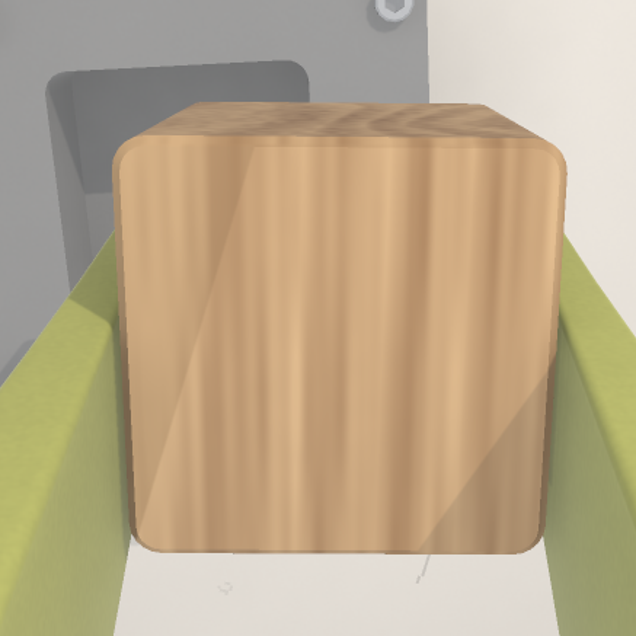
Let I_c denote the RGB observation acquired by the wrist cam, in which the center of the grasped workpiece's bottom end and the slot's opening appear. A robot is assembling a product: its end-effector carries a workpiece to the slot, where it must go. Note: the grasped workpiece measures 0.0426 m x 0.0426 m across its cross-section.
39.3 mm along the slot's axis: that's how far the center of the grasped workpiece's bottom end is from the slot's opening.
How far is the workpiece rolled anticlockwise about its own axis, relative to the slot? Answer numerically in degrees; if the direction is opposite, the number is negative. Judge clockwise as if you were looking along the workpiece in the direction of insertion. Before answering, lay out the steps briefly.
Across its leading end, its midline runs from (191,258) to (487,260)
Matched to the slot, that would run from (191,266) to (487,252)
So it's rolled about 3° clockwise
Final answer: -3
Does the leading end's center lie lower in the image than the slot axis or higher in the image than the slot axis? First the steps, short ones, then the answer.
Leading end at (339,259), slot at (187,196)
Gap along the axis ≈ 39.3 mm
Pushed straight in, it lands at (329,206)
Its miss has a component of 11.6 px toward the bottom of the picture
Scale that way ≈ 5.78 px/mm
Offset = 11.6 / 5.78 = 2.0 mm
Final answer: lower
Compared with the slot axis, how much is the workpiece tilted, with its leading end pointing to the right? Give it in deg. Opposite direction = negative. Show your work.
Leading end at (339,259)
30 mm back along its center line: (339,315)
If it were straight, that would be at (351,320)
The difference has a component of 12.4 px to the left
At about 8.94 px/mm, that's 12.4 / 8.94 = 1.4 mm
Its back end leans asin(1.4 / 30) = 3° that way, so its leading end points to the right
Final answer: 3
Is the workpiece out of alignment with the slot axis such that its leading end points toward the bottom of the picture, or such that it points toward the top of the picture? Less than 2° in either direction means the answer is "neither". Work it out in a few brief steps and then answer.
Leading end at (339,259)
30 mm back along its center line: (339,315)
If it were straight, that would be at (351,320)
The difference has a component of 5.7 px toward the top of the picture
At about 8.59 px/mm, that's 5.7 / 8.59 = 0.7 mm
Its back end leans asin(0.7 / 30) = 1° that way, so its leading end points toward the bottom of the picture
Final answer: neither
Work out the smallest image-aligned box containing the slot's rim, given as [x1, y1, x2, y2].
[42, 58, 322, 326]
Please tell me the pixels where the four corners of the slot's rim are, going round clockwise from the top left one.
(42,72), (307,58), (322,311), (74,326)
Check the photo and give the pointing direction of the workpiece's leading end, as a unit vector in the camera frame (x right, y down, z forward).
[-0.01, -0.27, 0.96]
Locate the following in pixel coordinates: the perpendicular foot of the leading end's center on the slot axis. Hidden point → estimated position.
(162,247)
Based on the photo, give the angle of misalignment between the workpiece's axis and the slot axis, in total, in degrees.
3
